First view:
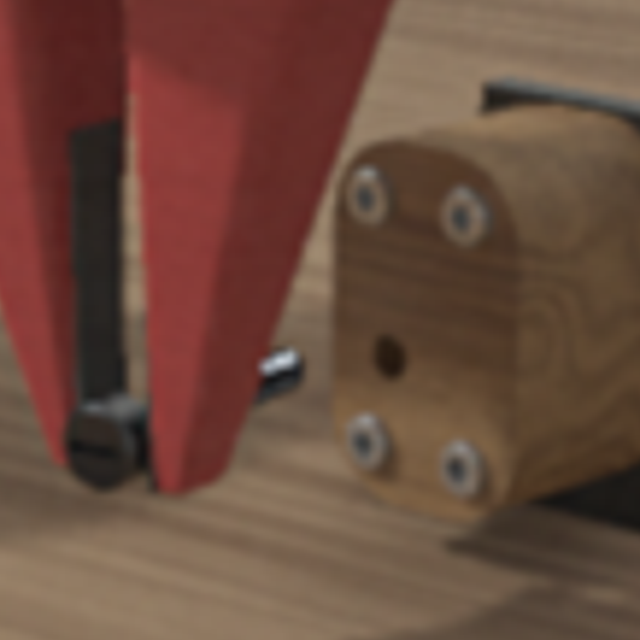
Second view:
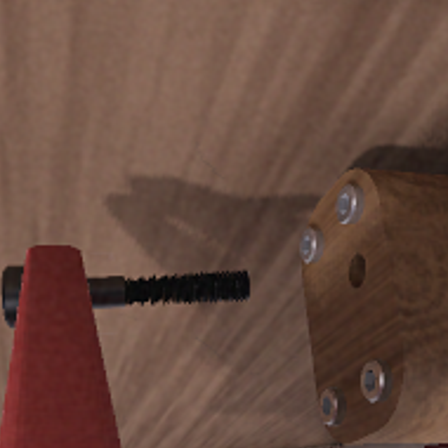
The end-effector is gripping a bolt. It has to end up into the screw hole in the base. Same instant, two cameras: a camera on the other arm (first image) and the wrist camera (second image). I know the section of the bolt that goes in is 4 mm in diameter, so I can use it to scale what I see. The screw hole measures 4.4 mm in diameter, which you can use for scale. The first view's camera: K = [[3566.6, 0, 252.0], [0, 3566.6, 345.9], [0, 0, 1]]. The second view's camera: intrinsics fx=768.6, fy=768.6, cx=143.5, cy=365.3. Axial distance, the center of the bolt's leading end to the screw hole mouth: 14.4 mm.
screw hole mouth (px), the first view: (389, 357)
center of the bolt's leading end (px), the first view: (288, 368)
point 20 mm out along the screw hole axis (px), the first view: (234, 402)
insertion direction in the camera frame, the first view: [0.70, -0.19, 0.68]
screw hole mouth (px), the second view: (357, 270)
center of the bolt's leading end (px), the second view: (247, 285)
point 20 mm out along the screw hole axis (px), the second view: (205, 263)
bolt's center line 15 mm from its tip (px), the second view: (124, 291)
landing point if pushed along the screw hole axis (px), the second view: (355, 290)
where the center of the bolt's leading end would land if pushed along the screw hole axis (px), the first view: (398, 337)
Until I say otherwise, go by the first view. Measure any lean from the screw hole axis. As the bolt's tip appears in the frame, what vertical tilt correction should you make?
Tip tilted down
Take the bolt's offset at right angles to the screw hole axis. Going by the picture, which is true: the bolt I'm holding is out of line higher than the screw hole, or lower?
higher
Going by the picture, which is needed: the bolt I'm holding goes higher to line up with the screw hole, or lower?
lower
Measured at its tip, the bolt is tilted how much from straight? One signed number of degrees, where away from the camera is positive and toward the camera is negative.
+11°
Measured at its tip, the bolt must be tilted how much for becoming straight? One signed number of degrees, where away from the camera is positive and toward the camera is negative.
-11°
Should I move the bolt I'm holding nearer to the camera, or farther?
I should move it farther.
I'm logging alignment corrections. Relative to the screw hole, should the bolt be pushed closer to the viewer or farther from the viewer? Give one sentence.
It should be pushed farther from the viewer.
